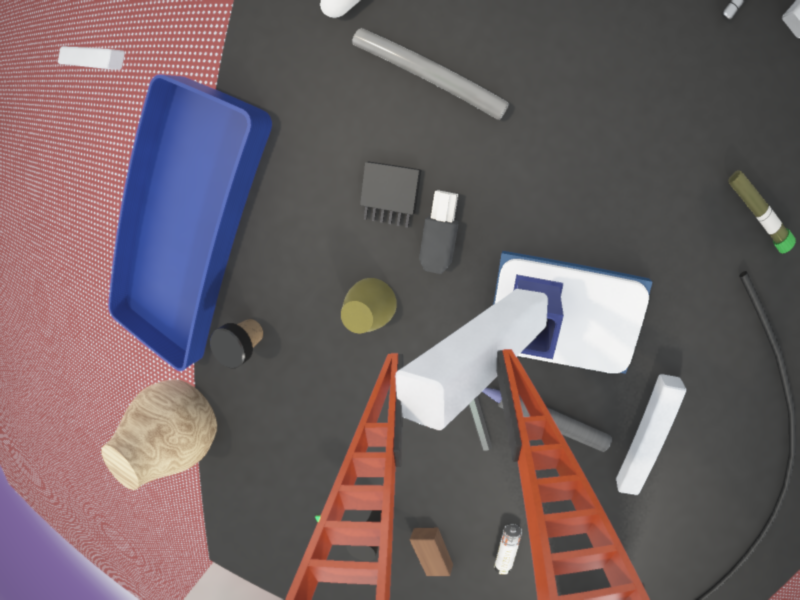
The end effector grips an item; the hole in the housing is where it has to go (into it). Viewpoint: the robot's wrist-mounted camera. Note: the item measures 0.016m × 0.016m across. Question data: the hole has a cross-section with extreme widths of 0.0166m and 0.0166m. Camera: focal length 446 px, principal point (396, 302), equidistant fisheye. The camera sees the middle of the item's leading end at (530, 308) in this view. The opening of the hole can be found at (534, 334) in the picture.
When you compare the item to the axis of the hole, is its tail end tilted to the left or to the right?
Left
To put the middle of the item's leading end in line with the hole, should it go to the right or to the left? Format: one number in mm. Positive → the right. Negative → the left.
2.5
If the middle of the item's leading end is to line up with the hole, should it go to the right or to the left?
Right
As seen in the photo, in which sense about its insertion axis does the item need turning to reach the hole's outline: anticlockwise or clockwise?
clockwise
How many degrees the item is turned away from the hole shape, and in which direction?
8° counterclockwise
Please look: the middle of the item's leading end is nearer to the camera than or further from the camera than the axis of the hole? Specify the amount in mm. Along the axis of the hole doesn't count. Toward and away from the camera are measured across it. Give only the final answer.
14.0 mm nearer
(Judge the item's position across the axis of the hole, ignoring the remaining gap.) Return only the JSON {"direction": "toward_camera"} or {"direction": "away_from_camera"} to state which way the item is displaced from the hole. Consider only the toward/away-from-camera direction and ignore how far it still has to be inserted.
{"direction": "toward_camera"}
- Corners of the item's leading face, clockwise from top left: (515, 289), (546, 294), (544, 326), (514, 320)
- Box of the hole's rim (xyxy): [513, 313, 556, 353]
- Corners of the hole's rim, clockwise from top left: (520, 313), (556, 320), (548, 353), (513, 347)
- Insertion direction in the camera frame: [0.29, -0.33, 0.90]
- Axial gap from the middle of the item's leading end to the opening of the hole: 4.6 mm
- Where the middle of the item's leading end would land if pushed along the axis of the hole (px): (530, 304)
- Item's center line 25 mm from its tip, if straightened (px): (528, 330)
